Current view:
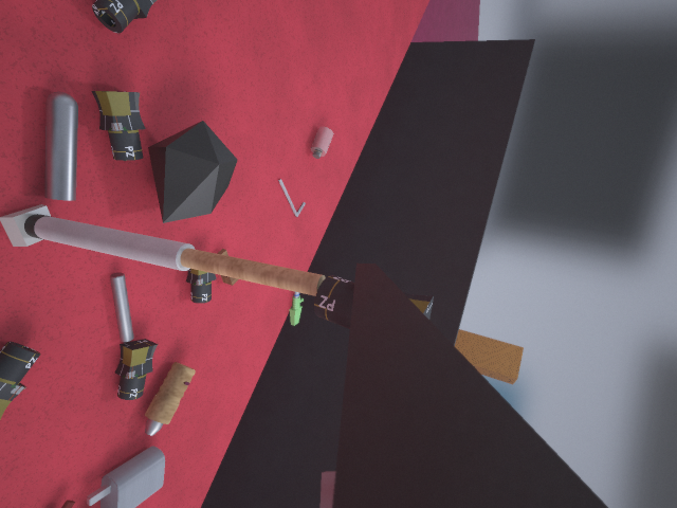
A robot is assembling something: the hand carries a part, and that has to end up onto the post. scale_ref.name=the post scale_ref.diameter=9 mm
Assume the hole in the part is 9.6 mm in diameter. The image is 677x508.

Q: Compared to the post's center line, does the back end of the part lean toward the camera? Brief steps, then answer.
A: Leading end at (325, 295)
10 mm back along its center line: (347, 303)
If it were straight, that would be at (349, 301)
The difference has a component of 0.7 px toward the camera
At about 0.72 px/mm, that's 0.7 / 0.72 = 1.0 mm
Its back end leans asin(1.0 / 10) = 6° that way, so its leading end points away from the camera
Final answer: yes

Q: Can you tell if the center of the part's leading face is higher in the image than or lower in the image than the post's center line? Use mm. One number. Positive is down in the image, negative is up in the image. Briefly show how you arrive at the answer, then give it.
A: Leading end at (325, 295), post at (321, 286)
Gap along the axis ≈ 3.1 mm
Pushed straight on, it lands at (318, 294)
Its miss has a component of 8.7 px down in the image
Scale that way ≈ 2.5 px/mm
Offset = 8.7 / 2.5 = 3.5 mm
Final answer: 3.5

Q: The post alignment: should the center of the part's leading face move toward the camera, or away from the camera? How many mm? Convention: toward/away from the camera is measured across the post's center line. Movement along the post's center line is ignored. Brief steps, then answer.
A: Leading end at (325, 295), post at (321, 286)
Gap along the axis ≈ 3.1 mm
Pushed straight on, it lands at (318, 294)
Its miss has a component of 1.2 px toward the camera
Scale that way ≈ 0.88 px/mm
Offset = 1.2 / 0.88 = 1.4 mm
Final answer: away, 1.4 mm

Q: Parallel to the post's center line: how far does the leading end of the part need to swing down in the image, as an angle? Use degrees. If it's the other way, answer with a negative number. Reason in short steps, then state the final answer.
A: Leading end at (325, 295)
10 mm back along its center line: (347, 303)
If it were straight, that would be at (349, 301)
The difference has a component of 3.0 px down in the image
At about 2.61 px/mm, that's 3.0 / 2.61 = 1.1 mm
Its back end leans asin(1.1 / 10) = 6° that way, so its leading end points up in the image
Final answer: 6
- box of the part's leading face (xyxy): [313, 275, 336, 316]
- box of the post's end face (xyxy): [316, 275, 325, 296]
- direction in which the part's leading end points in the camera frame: [-0.87, -0.26, 0.42]
